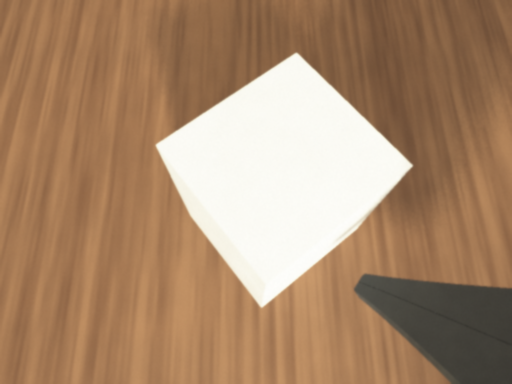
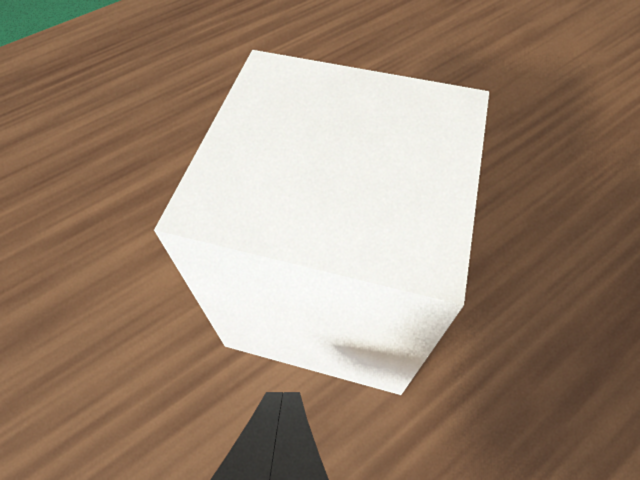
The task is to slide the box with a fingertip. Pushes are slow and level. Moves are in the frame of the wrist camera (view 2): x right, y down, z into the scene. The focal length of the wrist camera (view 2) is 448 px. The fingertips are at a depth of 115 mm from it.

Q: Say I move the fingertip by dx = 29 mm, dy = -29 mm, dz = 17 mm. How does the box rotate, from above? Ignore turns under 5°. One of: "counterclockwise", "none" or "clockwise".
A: counterclockwise

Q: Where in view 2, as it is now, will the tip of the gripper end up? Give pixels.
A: [388, 279]

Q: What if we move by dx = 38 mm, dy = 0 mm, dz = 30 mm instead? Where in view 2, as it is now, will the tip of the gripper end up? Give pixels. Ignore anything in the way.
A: [408, 365]

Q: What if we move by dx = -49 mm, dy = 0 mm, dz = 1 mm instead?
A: [93, 397]

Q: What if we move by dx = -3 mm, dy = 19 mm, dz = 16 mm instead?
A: [276, 443]
